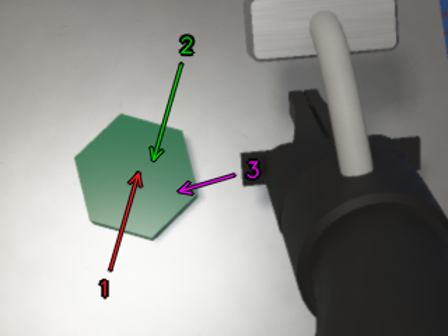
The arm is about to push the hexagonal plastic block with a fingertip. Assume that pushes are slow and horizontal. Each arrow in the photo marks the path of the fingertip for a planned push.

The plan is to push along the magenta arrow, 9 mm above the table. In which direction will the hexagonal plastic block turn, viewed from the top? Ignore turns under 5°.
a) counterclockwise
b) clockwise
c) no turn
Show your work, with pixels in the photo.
The push goes from (234, 175) to (179, 191).
In the photo, it goes mostly left.
The center of mass is at (137, 178).
The push's line passes below the center of mass.
Pushing left, below the center of mass, turns it clockwise.
Answer: b
